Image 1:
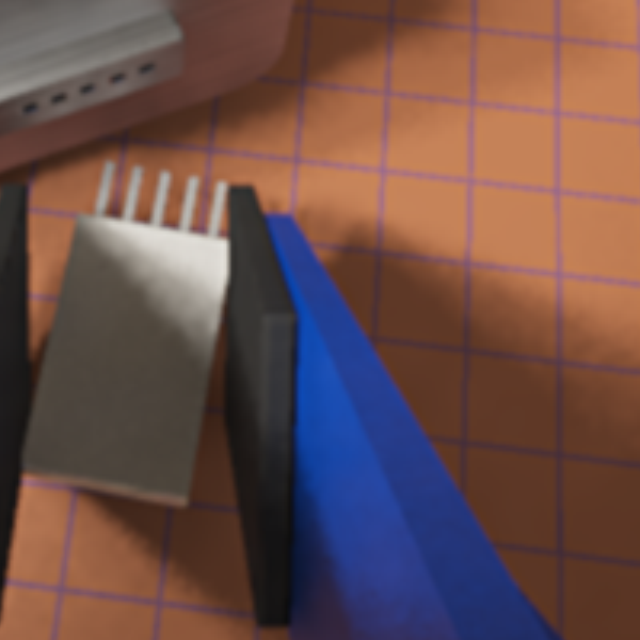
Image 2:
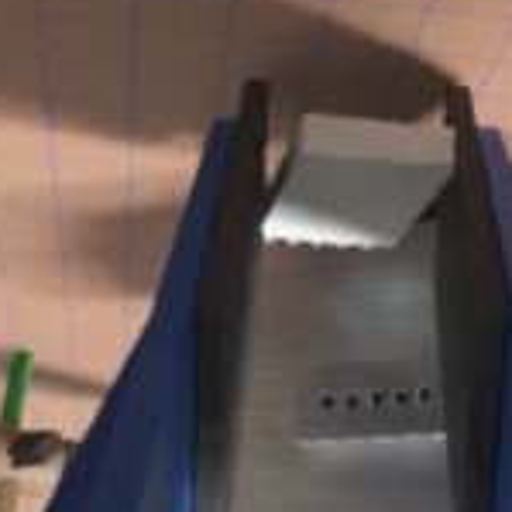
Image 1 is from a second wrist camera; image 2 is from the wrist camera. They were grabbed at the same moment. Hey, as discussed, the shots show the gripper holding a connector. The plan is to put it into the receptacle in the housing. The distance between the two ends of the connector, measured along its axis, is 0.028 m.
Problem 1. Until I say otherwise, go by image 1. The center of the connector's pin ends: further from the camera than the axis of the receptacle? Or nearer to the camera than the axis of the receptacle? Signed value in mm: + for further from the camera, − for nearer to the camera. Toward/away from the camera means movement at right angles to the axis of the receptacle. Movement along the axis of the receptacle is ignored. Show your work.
Image 1: tip at [166, 174], receptacle at [88, 88]
Image 2: tip at [316, 241], receptacle at [375, 398]
Let g be the gap along the axis, d the offset away from image 1's camera, and s the offset to the right in image 1
s ≈ 3.3 mm
In image 1 it looks 9.7 mm out along the axis: 0.91 g + 0.42 d - 0.01 s = 9.7
In image 2 it looks -8.9 mm across the axis (down is positive): -0.76 d + 0.65 s = -8.9
Solving: g = 4.0 mm, d = 14.5 mm
Answer: 14.5
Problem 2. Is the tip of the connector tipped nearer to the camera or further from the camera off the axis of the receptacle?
Further
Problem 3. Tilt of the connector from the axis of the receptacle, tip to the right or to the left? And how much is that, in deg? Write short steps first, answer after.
Tip at [166, 174]
20 mm back along its center line: [122, 391]
If it were straight, that would be at [253, 380]
The difference has a component of 124.9 px to the left
At about 11.95 px/mm, that's 124.9 / 11.95 = 10.5 mm
Its back end leans asin(10.5 / 20) = 32° that way, so its tip points to the right
Answer: 32° right
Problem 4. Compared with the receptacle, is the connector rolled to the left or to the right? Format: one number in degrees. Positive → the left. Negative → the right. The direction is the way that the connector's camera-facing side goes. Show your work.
Across its tip, its midline runs from [106, 163] to [226, 184]
Matched to the receptacle, that would run from [106, 163] to [226, 184]
So it's rolled about 0°
Answer: 0
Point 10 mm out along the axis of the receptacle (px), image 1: [132, 196]
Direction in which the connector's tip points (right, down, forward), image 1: [0.19, -0.88, 0.43]
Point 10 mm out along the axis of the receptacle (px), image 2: [341, 374]
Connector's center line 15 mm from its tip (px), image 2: [347, 191]
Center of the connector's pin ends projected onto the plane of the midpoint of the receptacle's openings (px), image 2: [329, 253]
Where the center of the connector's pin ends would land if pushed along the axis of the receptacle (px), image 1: [149, 136]
